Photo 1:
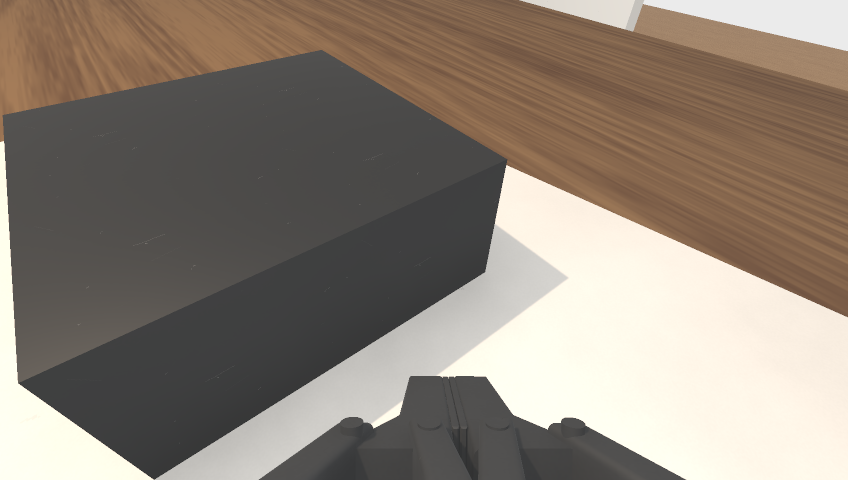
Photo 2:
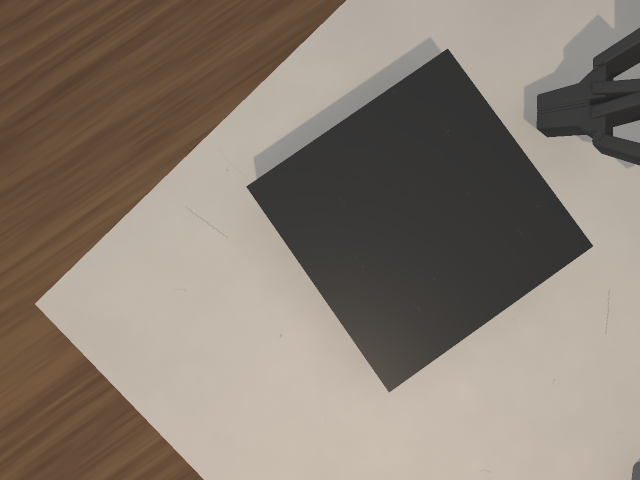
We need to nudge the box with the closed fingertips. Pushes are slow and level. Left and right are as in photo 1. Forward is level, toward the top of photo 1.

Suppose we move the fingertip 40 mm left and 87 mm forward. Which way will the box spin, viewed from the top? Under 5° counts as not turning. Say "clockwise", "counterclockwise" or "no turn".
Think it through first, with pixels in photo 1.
The push goes from [447, 415] to [347, 214].
In photo 1, it goes mostly up.
The center of mass is at [263, 199]. Projected to the push's height, it's at [268, 217].
The push's line passes right of the center of mass.
Pushing up, right of the center of mass, turns it counterclockwise.
Answer: counterclockwise
